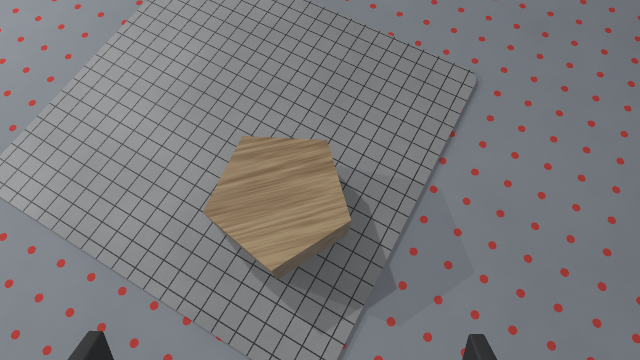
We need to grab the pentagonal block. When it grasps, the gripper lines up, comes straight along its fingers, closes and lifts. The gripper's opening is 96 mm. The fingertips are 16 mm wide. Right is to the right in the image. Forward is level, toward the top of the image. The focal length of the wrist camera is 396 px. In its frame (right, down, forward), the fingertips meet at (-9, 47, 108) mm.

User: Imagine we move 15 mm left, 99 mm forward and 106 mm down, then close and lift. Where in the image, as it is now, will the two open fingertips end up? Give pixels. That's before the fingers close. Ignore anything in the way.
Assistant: (204, 168) and (361, 168)

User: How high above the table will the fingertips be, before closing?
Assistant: 15 mm

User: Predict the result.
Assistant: It's held firmly, and lifts cleanly.

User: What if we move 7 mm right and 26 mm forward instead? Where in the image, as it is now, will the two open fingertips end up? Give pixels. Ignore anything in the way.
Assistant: (150, 255) and (475, 257)
